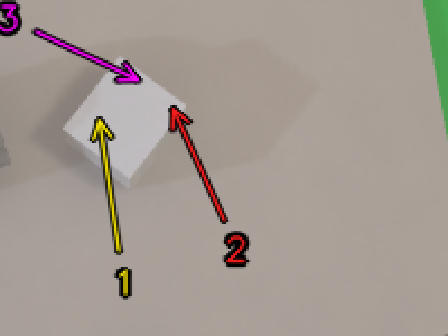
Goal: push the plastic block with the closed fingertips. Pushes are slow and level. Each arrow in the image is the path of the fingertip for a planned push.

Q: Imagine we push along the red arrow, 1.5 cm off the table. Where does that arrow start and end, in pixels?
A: From (224, 220) to (173, 109)

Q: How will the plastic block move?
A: It slides, and turns counterclockwise by about 25° (seen from above).
